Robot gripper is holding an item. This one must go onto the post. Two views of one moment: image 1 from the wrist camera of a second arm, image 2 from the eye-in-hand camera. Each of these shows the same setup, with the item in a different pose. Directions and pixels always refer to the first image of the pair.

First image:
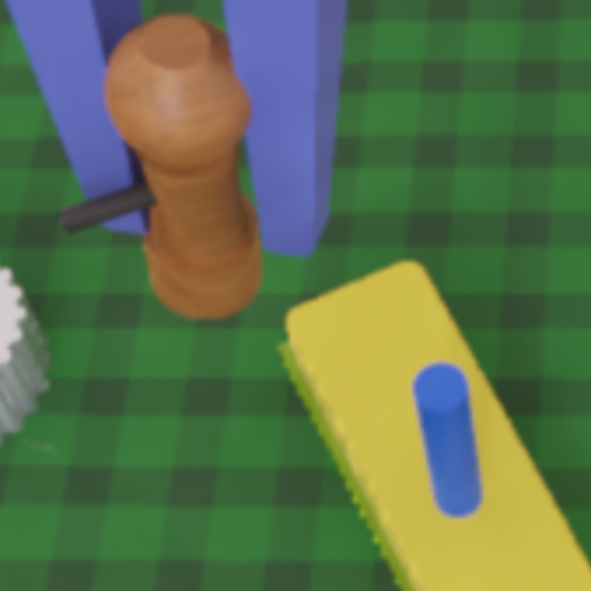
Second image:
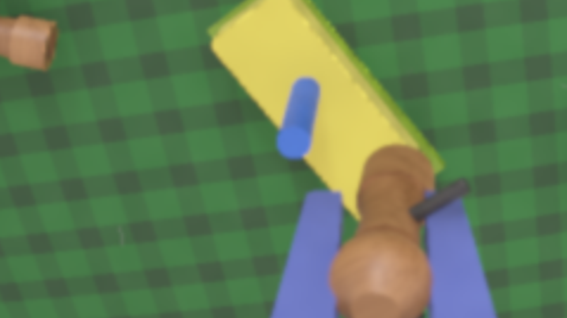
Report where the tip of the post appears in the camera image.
(440, 386)
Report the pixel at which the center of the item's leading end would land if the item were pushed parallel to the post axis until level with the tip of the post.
(262, 430)
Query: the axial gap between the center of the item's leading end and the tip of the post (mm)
38 mm

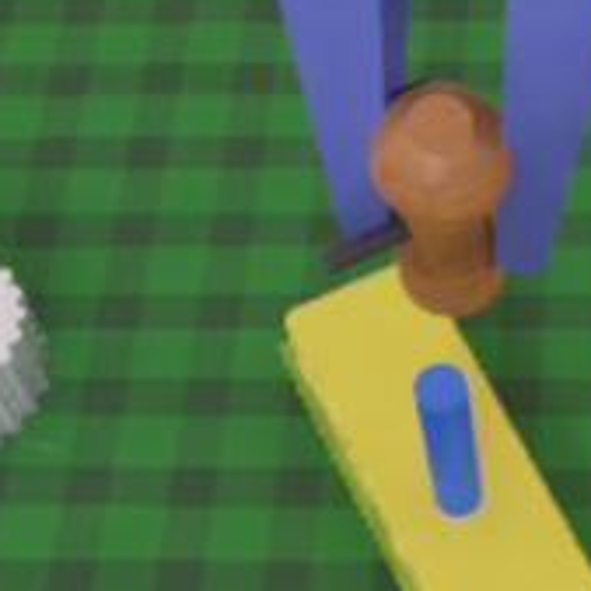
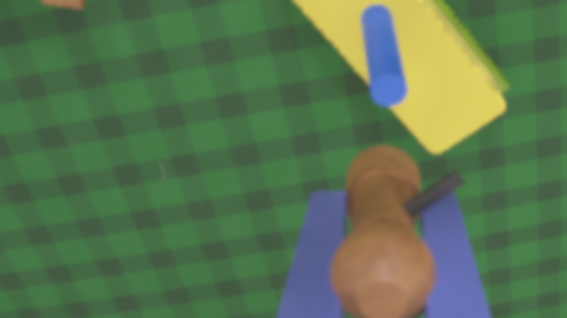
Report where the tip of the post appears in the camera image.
(440, 386)
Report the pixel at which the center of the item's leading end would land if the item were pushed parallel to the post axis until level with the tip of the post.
(468, 389)
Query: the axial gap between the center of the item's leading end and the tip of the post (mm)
29 mm

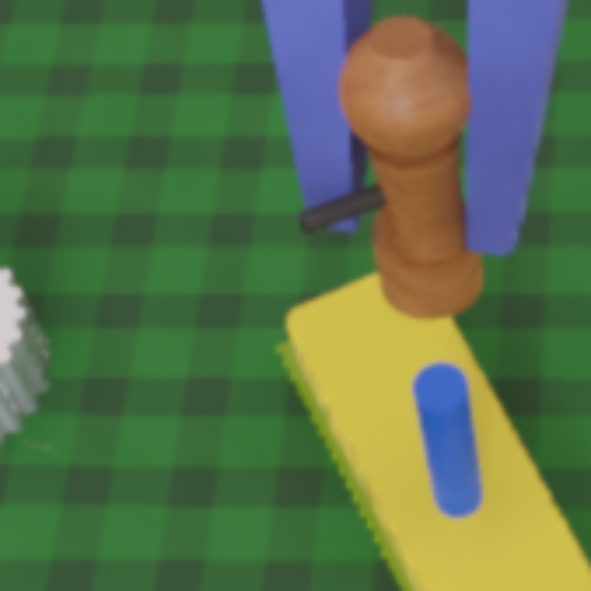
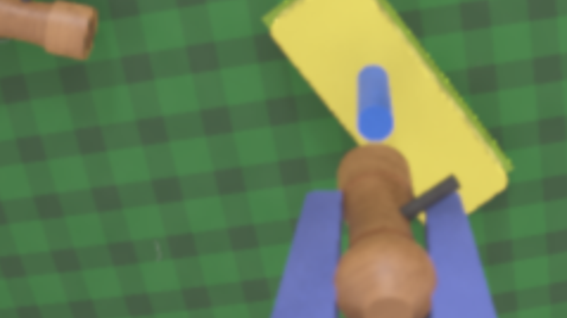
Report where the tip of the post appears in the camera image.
(440, 386)
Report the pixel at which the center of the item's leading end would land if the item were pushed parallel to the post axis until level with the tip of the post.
(446, 377)
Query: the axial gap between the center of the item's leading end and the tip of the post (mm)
24 mm
